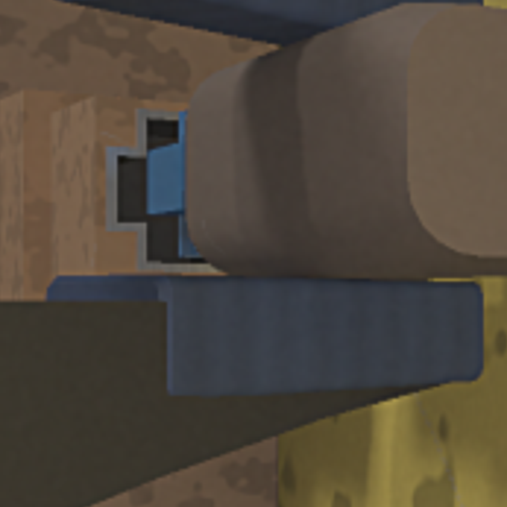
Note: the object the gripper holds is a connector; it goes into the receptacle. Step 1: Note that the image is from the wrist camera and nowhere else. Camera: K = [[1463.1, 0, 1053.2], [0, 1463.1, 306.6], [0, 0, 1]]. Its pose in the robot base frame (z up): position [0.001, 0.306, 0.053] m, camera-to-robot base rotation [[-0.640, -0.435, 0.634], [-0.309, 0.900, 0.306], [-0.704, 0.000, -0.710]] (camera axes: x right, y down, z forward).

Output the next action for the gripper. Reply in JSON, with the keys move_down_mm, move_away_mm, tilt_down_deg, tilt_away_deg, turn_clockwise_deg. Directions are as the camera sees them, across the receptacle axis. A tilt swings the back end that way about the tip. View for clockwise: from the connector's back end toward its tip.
{"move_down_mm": 0.0, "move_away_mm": 0.0, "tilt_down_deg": 0, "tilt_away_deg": 0, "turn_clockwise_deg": 0}
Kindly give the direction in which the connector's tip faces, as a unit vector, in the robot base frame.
[0.90, 0.43, 0.00]
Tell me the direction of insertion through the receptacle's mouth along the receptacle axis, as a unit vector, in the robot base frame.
[0.90, 0.44, 0.00]
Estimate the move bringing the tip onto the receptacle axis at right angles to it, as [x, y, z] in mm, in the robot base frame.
[0.0, 0.0, 0.0]
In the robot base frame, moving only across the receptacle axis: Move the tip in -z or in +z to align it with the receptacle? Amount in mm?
0.0 mm
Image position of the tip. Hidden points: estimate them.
x=224, y=187
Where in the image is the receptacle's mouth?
x=194, y=192
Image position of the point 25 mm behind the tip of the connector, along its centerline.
x=335, y=166
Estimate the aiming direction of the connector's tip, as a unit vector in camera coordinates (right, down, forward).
[-0.71, 0.00, 0.70]
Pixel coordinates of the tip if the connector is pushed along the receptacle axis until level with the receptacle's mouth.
x=195, y=192
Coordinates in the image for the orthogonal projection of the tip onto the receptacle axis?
x=223, y=187
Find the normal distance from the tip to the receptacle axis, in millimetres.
0.0
